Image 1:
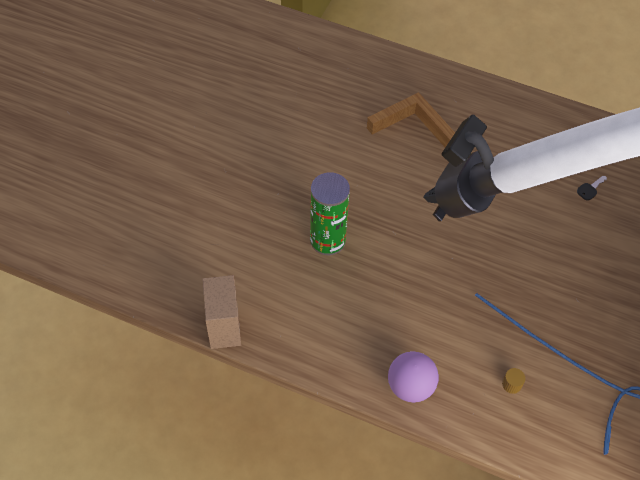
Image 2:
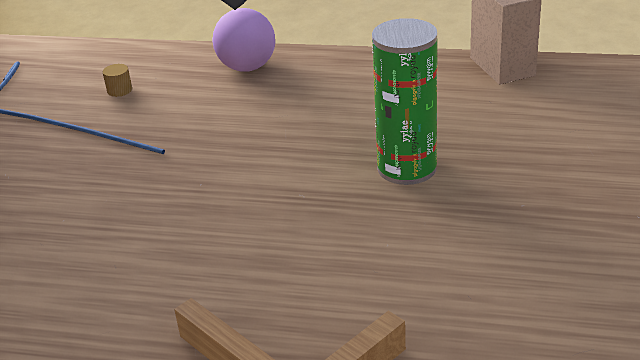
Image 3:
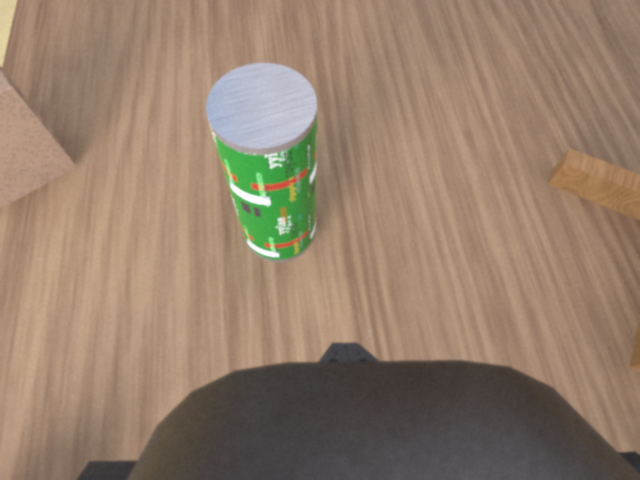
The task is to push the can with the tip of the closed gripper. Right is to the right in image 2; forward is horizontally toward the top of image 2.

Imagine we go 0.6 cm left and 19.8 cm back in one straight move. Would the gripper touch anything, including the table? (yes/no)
no
